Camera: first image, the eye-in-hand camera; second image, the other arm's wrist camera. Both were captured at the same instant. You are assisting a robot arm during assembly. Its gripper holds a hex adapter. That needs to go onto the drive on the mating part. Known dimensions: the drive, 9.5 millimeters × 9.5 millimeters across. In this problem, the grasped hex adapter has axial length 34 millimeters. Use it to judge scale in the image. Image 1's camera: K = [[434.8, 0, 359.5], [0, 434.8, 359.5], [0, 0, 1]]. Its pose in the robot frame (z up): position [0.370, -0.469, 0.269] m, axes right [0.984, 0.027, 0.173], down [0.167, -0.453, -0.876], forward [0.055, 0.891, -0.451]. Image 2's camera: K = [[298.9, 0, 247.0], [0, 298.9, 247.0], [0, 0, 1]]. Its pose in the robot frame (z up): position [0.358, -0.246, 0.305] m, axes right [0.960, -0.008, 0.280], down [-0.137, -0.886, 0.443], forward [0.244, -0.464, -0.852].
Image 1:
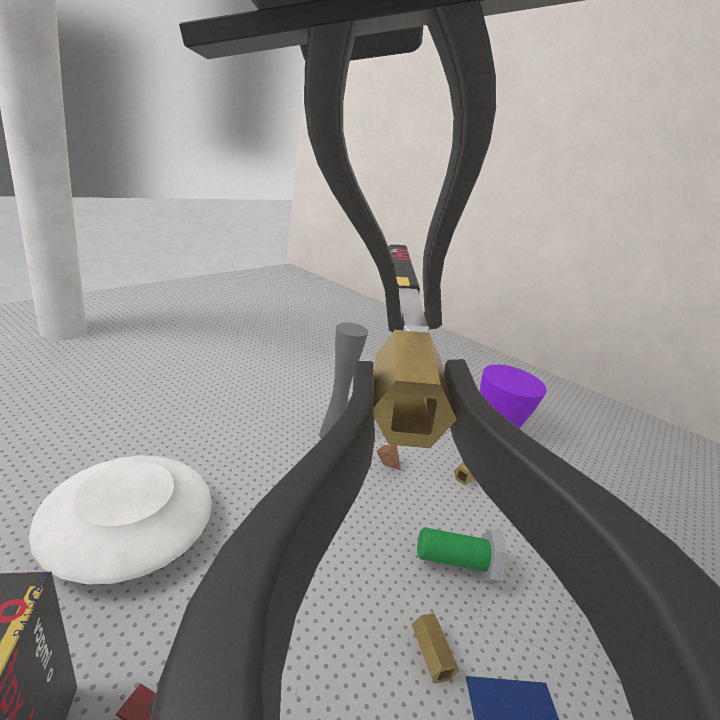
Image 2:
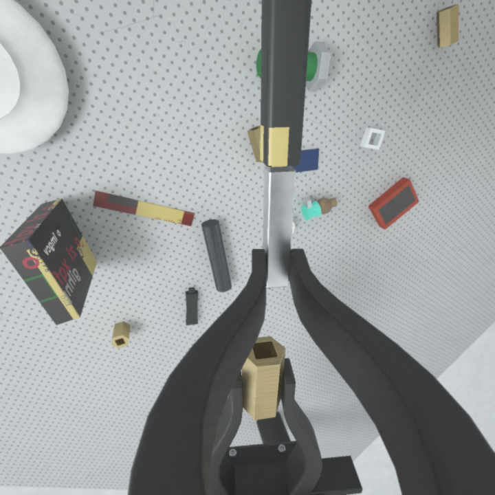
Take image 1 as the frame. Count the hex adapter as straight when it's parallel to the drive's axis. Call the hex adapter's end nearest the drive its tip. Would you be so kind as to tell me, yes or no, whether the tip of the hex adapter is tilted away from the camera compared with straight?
Yes
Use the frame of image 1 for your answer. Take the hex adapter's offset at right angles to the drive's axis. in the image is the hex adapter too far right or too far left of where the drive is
too far left
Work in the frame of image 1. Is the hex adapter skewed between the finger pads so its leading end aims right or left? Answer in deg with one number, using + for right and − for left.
3
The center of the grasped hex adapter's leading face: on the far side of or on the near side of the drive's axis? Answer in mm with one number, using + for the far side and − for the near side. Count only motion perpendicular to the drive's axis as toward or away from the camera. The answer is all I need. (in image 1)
-8.3
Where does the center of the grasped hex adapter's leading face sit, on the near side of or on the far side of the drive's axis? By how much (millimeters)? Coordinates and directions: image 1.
8.3 mm to the near side
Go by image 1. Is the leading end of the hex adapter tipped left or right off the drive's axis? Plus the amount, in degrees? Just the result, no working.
2° right
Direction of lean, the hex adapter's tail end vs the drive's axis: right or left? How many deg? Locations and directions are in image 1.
2° left
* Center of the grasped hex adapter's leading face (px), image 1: (408, 357)
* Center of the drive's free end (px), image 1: (415, 339)
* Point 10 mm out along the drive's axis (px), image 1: (418, 351)
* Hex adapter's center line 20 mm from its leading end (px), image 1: (411, 388)
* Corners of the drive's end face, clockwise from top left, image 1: (406, 329), (427, 330), (425, 349), (404, 348)
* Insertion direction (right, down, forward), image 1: [0.03, -0.45, 0.89]
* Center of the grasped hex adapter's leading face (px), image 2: (264, 350)
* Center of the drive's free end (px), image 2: (275, 284)
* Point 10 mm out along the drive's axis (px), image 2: (274, 303)
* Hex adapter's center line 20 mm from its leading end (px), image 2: (262, 382)
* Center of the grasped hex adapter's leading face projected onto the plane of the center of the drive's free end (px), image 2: (265, 295)
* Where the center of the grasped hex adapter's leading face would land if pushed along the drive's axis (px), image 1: (402, 321)
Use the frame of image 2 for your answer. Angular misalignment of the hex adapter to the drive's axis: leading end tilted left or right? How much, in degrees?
2° right
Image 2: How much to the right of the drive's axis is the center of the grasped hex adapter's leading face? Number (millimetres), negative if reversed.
-3.8
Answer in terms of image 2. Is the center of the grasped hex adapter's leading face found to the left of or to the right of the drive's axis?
Left
